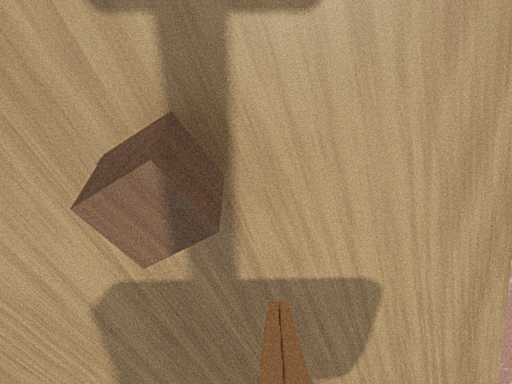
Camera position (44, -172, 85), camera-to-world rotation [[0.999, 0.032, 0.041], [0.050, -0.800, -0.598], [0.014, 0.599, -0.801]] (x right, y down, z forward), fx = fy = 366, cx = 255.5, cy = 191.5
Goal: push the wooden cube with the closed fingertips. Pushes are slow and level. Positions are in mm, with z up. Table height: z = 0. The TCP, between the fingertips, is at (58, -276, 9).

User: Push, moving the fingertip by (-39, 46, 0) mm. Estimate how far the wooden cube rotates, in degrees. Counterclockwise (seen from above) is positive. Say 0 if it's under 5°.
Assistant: -38
